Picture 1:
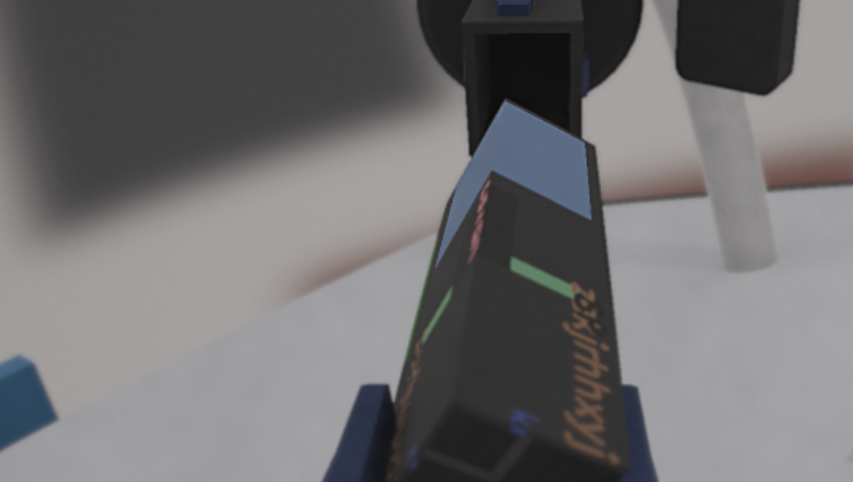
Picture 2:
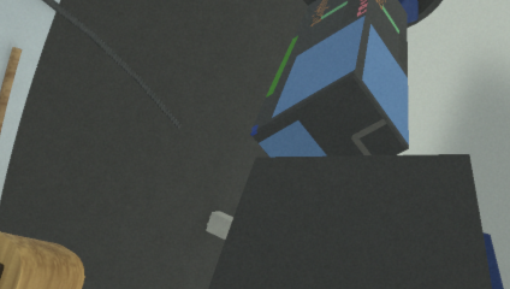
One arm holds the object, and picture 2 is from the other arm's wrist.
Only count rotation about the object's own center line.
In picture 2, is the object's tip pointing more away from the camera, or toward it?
Toward

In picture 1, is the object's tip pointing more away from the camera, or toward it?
Away

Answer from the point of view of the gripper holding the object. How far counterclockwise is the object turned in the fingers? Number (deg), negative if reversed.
-30
